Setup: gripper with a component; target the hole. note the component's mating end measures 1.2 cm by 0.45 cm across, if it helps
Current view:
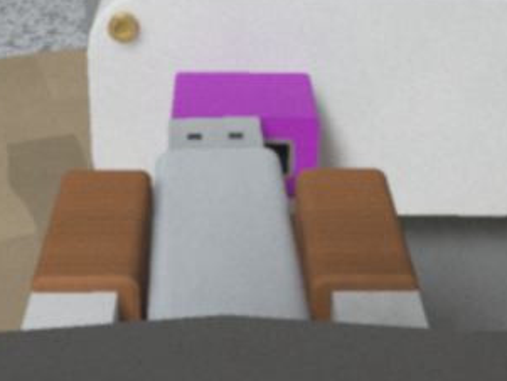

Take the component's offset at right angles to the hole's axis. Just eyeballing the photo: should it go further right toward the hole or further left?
It should go further right.
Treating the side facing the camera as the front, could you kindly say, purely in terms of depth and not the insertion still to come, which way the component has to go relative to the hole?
Toward the back
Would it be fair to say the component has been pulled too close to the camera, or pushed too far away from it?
pulled
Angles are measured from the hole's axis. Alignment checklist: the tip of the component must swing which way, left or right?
right
